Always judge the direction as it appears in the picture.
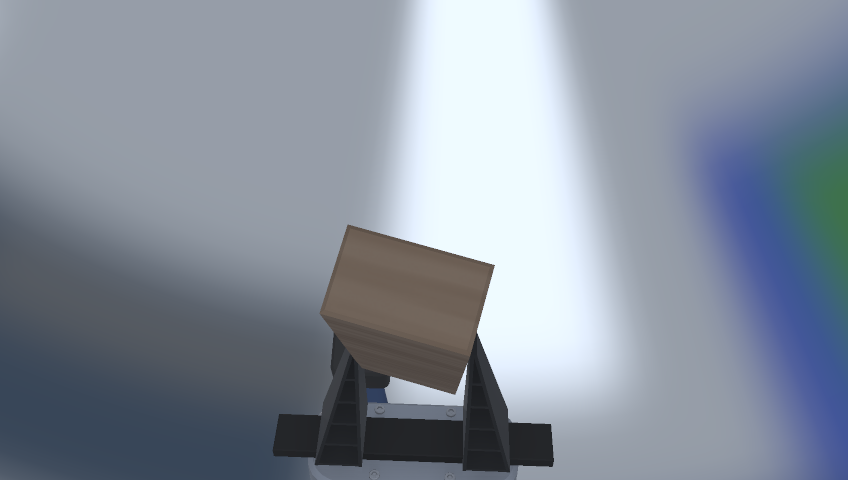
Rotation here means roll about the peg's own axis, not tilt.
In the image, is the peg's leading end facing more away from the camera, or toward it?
toward
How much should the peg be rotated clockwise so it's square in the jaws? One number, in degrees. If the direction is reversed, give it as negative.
-13.8
